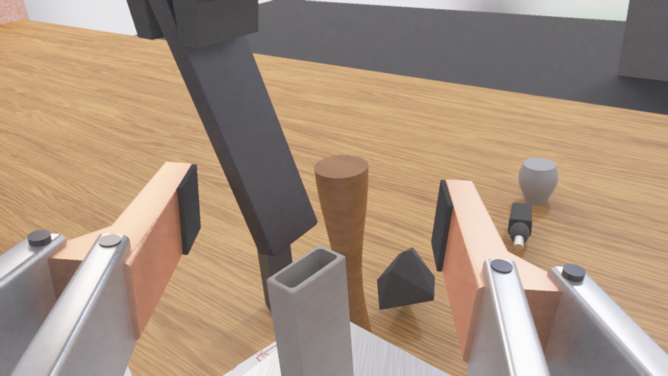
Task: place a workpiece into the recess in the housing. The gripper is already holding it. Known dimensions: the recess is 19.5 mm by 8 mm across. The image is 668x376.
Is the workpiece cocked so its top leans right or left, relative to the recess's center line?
left

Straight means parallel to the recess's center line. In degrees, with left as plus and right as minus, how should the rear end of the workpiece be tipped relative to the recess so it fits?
-14°

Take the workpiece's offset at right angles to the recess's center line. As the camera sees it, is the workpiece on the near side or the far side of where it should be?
the near side

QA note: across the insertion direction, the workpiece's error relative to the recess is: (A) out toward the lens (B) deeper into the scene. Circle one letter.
A

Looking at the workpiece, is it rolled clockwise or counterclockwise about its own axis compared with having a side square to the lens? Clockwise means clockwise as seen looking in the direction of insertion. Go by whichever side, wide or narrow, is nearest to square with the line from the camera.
counterclockwise

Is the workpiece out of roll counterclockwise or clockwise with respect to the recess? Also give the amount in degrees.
0°

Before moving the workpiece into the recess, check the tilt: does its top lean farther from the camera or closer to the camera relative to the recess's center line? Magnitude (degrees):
farther, 8°
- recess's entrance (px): (306, 267)
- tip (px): (290, 239)
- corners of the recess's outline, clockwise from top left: (272, 278), (319, 247), (339, 256), (292, 289)
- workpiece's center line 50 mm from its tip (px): (218, 64)
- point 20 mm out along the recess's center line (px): (299, 206)
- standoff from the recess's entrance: 0.0120 m
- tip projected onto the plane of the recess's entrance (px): (294, 275)
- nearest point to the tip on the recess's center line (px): (302, 231)
